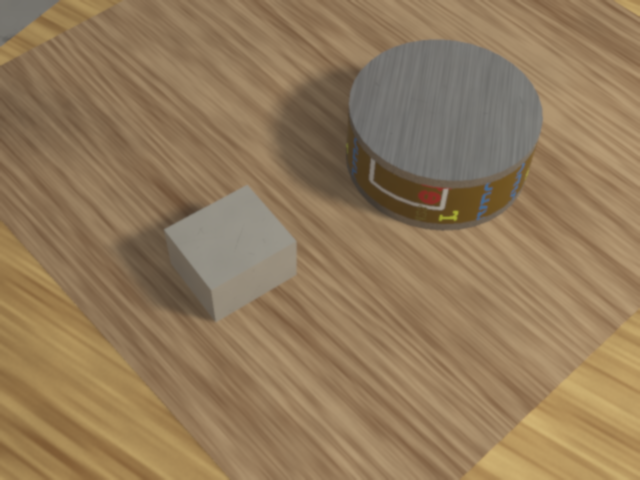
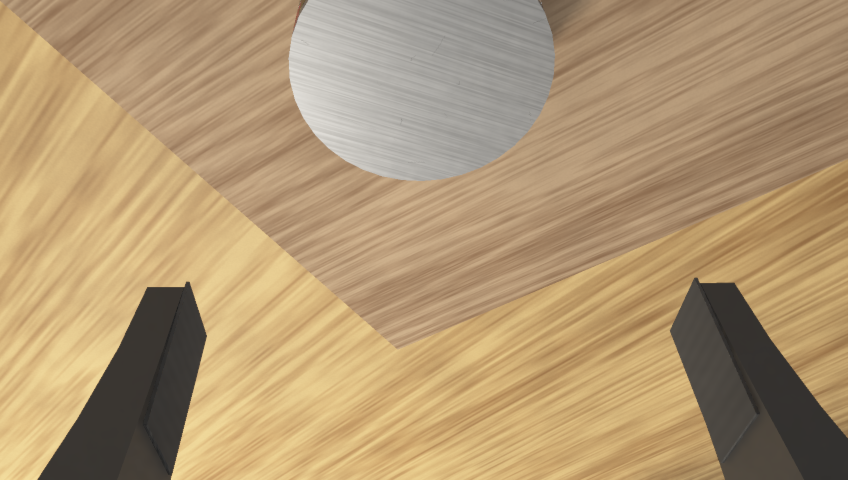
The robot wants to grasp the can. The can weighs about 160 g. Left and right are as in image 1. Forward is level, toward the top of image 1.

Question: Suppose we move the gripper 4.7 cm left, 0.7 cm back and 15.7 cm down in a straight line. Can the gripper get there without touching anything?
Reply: No.
